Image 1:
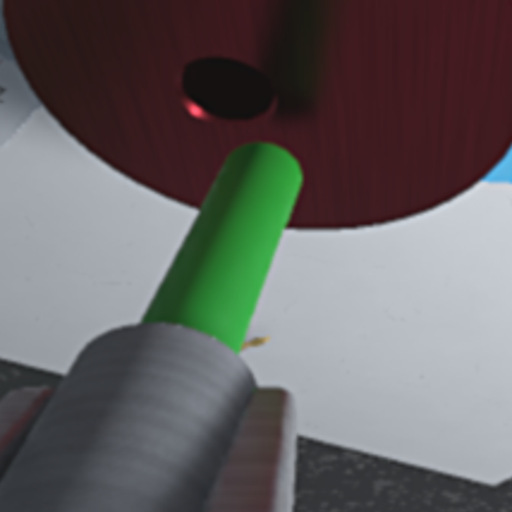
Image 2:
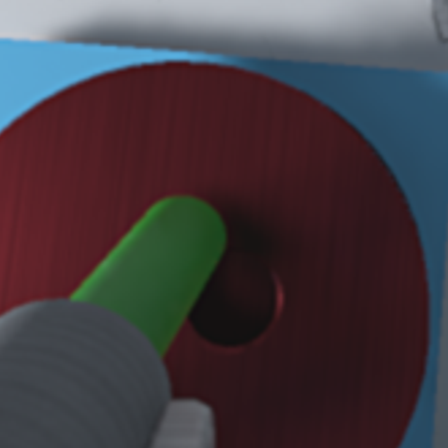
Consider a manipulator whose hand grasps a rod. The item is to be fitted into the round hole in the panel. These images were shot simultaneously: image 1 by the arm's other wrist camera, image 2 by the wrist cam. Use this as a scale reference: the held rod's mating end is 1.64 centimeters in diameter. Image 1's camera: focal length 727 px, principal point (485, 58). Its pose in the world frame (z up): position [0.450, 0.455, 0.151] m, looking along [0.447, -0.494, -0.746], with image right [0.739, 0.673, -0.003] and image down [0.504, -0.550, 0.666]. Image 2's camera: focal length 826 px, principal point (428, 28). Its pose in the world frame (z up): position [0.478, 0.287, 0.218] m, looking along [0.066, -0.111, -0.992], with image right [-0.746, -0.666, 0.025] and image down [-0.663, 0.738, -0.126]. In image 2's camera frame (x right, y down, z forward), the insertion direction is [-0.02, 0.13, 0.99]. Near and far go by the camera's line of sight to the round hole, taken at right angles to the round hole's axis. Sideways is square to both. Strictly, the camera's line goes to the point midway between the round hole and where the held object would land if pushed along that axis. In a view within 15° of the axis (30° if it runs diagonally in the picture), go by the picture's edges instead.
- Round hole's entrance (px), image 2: (230, 300)
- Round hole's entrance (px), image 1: (226, 93)
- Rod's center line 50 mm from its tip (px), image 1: (179, 361)

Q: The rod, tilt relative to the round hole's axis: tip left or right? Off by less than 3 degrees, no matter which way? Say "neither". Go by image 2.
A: neither
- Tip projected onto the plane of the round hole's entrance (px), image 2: (196, 229)

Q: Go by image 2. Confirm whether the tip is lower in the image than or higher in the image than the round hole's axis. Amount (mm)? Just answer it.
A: Higher, 14.4 mm

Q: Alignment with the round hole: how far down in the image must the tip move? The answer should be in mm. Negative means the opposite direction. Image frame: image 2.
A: 14.4
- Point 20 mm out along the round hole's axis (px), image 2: (206, 322)
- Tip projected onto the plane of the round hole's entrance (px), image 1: (273, 139)
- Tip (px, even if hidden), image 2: (184, 234)
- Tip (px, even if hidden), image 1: (263, 172)
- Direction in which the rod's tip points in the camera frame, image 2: [-0.01, -0.14, 0.99]
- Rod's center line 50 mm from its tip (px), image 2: (82, 375)

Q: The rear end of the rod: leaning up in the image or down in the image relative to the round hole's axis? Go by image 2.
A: Down

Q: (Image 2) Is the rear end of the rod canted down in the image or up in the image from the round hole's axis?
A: Down
